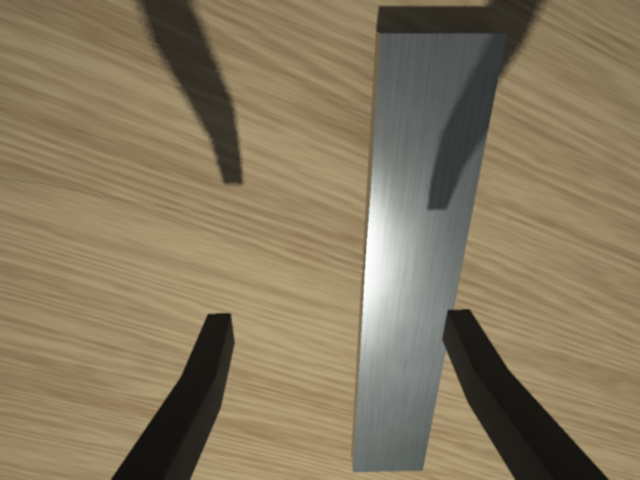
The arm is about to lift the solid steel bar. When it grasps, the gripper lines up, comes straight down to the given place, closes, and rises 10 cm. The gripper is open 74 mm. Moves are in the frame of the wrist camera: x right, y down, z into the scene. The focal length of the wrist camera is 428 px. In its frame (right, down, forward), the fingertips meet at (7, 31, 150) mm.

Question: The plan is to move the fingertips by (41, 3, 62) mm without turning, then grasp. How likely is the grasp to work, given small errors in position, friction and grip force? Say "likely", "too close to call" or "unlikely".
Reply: too close to call

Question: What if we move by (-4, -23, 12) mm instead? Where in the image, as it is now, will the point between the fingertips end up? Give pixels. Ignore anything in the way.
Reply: (326, 259)

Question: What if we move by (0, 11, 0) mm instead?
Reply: (339, 359)

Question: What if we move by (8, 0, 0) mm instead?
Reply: (361, 327)
